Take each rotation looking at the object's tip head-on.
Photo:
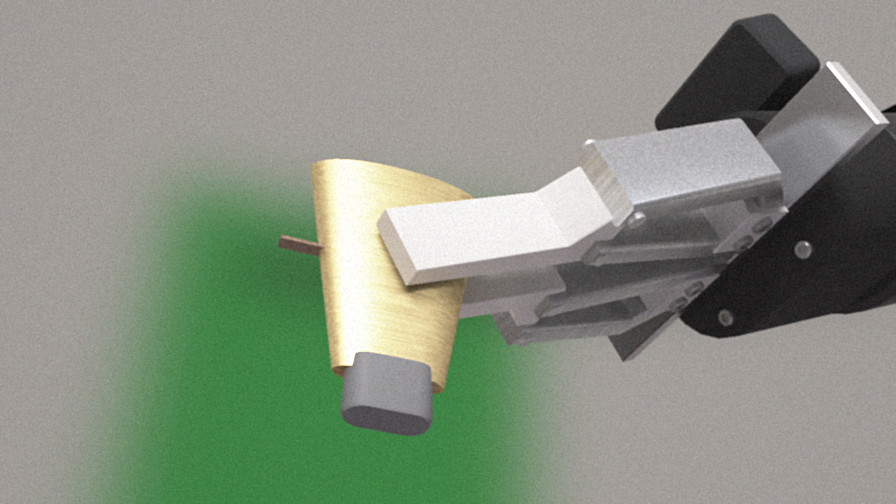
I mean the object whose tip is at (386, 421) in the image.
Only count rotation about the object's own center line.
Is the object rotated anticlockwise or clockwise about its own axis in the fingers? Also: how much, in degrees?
6 deg anticlockwise
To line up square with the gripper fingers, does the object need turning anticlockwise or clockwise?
clockwise
